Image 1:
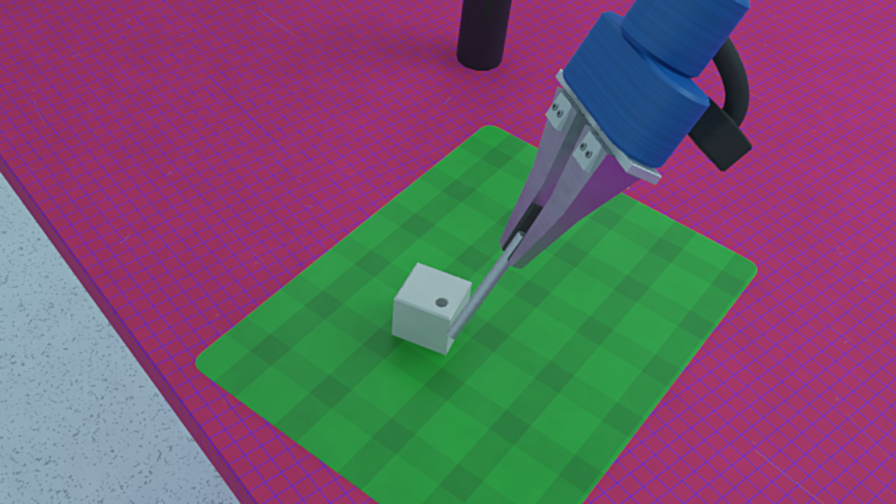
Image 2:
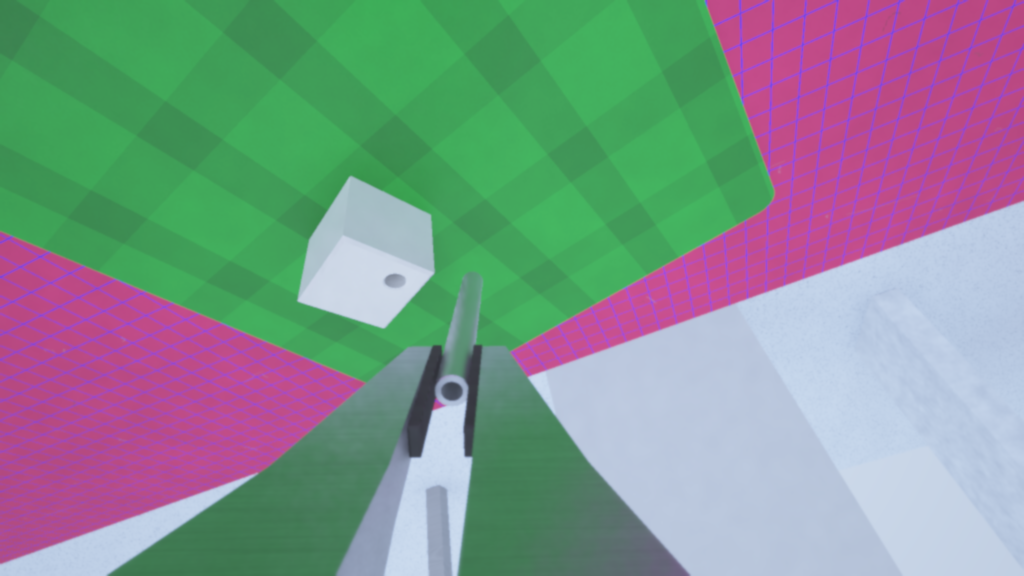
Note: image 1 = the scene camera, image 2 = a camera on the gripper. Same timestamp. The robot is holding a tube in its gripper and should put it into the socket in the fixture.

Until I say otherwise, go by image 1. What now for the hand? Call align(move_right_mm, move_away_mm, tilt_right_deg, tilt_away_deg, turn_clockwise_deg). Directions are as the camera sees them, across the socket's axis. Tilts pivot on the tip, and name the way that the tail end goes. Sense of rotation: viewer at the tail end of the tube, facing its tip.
align(-9.2, 28.9, -25, -18, 0)
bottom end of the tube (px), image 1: (451, 335)
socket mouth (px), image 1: (441, 302)
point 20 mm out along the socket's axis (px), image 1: (443, 281)
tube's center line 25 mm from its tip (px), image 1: (472, 306)
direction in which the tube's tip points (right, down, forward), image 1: [-0.52, 0.75, 0.41]
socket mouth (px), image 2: (395, 282)
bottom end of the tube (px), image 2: (472, 281)
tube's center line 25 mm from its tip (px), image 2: (468, 302)
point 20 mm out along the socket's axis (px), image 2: (394, 321)
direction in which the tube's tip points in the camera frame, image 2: [-0.03, -0.31, 0.95]
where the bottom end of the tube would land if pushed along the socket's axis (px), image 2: (472, 277)
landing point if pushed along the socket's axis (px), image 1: (451, 337)
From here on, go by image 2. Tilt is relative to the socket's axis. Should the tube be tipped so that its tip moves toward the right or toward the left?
Its tip should move toward the left.
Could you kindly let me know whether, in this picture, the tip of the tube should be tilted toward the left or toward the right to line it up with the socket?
The tip should be tilted toward the left.
